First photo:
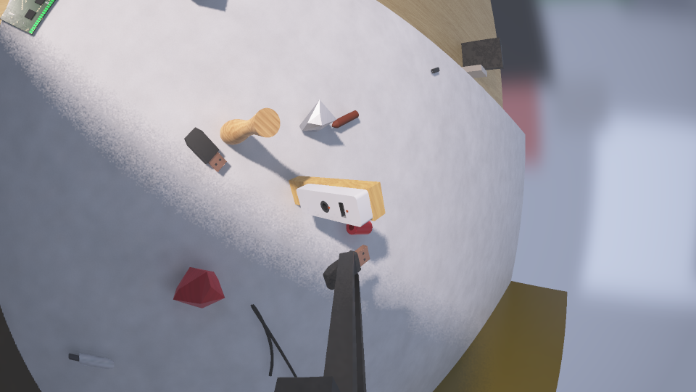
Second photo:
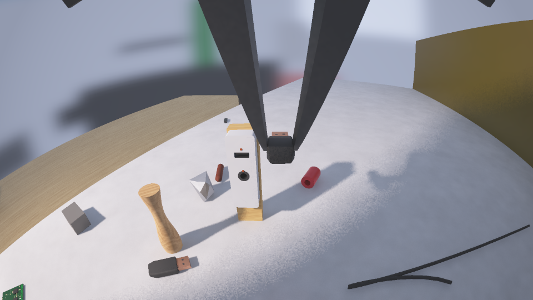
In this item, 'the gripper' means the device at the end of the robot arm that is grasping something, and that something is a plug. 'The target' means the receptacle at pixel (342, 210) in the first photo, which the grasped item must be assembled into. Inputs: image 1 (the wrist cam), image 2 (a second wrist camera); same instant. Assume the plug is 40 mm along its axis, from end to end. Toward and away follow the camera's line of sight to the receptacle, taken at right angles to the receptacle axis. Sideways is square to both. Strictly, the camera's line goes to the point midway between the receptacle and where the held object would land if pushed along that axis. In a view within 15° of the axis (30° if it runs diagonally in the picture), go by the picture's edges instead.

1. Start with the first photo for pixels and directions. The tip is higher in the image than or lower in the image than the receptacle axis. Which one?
lower

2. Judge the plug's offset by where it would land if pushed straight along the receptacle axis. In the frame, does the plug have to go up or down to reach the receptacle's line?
It has to go up in the frame.
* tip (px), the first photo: [366, 251]
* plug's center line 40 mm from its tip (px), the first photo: [327, 281]
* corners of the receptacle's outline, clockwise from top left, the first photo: [338, 202], [342, 202], [346, 218], [341, 217]
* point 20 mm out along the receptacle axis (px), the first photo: [322, 221]
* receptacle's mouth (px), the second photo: [241, 155]
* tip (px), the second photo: [279, 134]
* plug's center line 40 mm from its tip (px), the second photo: [280, 159]
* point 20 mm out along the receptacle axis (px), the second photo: [237, 167]
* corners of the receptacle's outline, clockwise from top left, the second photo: [233, 152], [249, 152], [249, 157], [234, 157]
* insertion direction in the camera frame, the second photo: [0.04, -0.41, 0.91]
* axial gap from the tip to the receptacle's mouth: 1.7 mm
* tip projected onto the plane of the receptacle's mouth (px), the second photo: [279, 133]
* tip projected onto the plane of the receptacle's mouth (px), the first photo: [368, 250]
